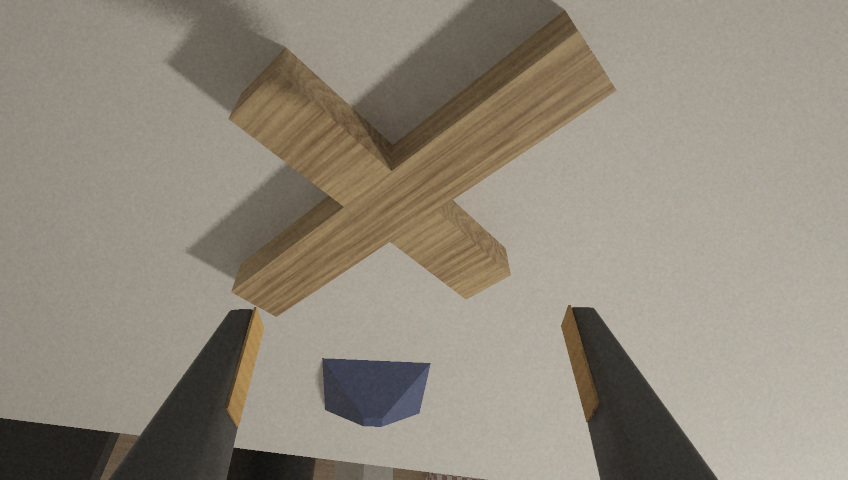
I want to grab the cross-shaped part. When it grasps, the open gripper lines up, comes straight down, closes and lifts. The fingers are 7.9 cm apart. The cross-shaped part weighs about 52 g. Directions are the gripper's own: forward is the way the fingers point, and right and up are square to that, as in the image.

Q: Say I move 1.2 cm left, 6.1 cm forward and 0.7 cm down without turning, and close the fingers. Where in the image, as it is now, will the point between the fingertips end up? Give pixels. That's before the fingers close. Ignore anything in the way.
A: (379, 191)

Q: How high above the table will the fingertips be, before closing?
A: 0.7 cm

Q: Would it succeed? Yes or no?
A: Yes

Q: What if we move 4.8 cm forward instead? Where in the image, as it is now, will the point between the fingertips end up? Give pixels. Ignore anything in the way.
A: (413, 198)

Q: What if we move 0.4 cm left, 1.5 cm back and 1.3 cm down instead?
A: (396, 394)

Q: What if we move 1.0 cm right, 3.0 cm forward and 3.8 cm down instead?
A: (441, 312)
